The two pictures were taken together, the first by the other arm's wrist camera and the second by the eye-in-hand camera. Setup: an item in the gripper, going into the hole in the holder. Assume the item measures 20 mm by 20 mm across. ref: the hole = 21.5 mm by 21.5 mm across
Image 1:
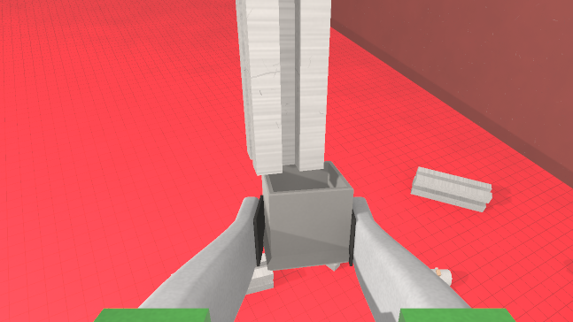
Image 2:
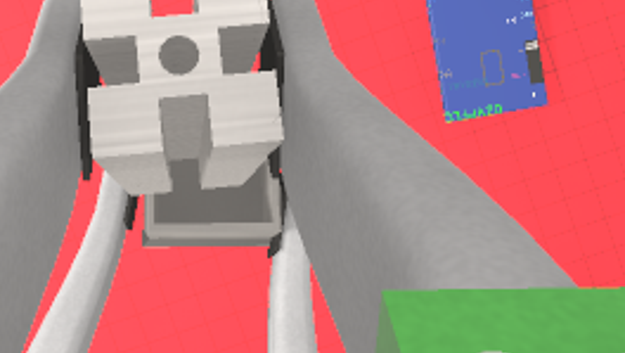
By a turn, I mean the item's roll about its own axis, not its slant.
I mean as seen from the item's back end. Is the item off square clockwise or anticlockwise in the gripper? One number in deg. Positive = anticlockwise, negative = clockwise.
+4.7
